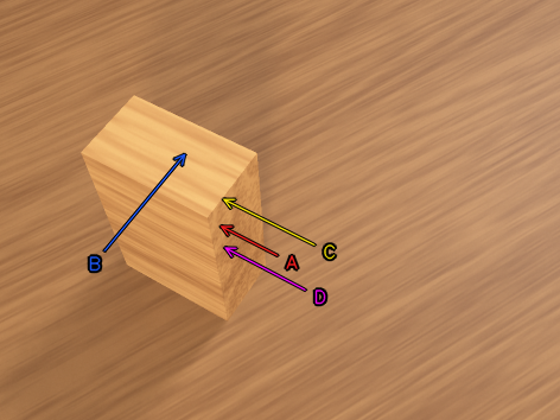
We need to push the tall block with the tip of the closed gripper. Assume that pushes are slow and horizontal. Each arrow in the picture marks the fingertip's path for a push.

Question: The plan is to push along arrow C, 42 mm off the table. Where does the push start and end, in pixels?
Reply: From [314, 244] to [224, 199]

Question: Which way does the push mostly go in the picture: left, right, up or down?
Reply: left

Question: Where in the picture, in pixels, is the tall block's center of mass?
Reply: [183, 215]

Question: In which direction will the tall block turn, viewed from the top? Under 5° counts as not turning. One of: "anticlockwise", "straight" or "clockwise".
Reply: anticlockwise
